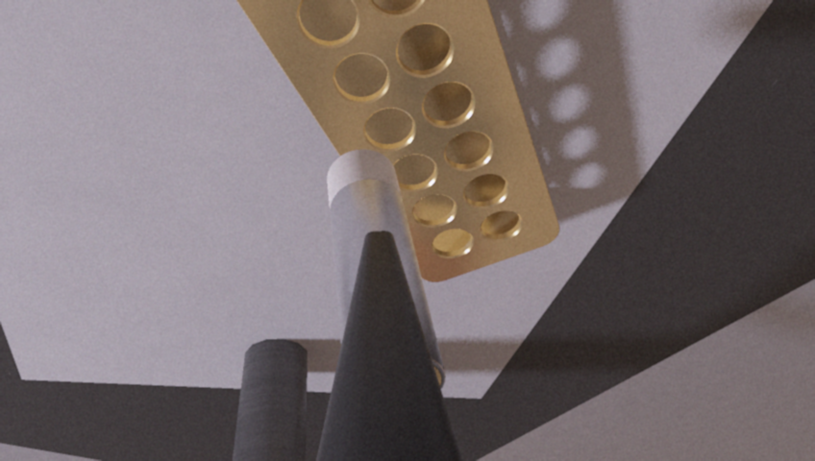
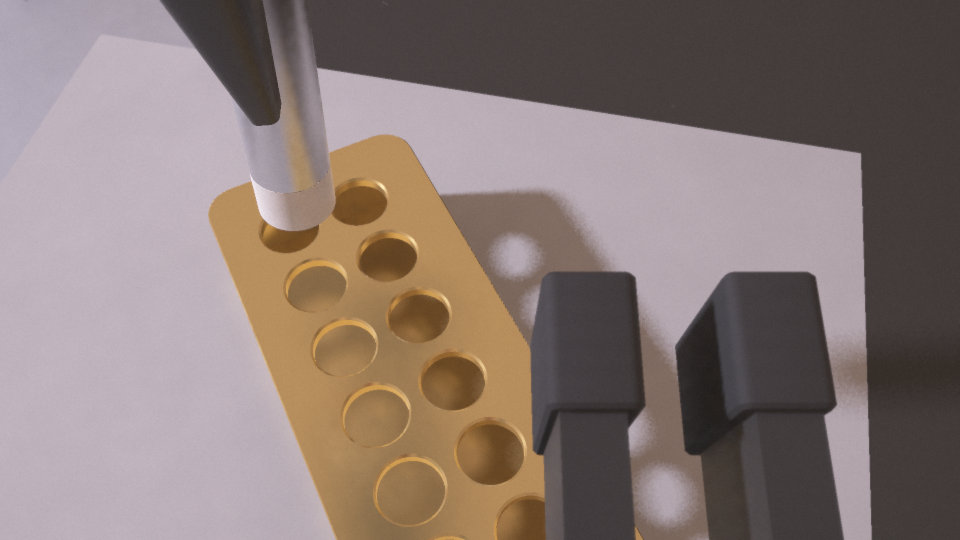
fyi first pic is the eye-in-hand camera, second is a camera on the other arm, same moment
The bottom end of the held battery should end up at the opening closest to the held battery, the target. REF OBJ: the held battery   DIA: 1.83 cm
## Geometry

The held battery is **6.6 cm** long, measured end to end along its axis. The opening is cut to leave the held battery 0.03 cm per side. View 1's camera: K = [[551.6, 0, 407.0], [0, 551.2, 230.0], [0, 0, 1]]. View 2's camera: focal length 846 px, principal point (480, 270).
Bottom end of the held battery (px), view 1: (361, 177)
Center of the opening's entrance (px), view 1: (361, 79)
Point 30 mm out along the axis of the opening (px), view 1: (366, 128)
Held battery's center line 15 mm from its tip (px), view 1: (367, 212)
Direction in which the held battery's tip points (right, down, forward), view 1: [-0.16, -0.65, 0.74]
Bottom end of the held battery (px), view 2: (297, 202)
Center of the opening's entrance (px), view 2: (344, 346)
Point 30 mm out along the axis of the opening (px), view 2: (328, 294)
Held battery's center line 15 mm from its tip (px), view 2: (288, 158)
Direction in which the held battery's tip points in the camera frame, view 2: [-0.04, 0.60, 0.80]
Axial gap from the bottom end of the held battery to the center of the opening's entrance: 62.1 mm
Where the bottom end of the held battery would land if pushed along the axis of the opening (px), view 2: (335, 327)
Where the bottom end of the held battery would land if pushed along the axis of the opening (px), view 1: (352, 62)

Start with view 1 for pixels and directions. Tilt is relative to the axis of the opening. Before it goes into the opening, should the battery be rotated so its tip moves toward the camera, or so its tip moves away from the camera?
It should be rotated so its tip moves toward the camera.

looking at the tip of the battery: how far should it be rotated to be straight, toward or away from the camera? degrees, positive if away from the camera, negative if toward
-4.2°

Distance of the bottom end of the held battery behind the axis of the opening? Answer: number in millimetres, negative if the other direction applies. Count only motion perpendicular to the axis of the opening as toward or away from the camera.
-6.6

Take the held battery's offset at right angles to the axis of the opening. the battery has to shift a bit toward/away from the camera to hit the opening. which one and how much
away, 6.6 mm

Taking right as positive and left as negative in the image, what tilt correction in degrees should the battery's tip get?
3.0°

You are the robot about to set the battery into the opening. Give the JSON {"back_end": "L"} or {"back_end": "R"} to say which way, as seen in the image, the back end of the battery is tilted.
{"back_end": "R"}

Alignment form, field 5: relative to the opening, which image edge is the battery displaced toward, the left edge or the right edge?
Left edge

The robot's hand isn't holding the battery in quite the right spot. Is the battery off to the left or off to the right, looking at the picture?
It's off to the left.

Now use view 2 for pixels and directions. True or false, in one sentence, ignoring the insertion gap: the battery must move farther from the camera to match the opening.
False, it must not move farther from the camera.
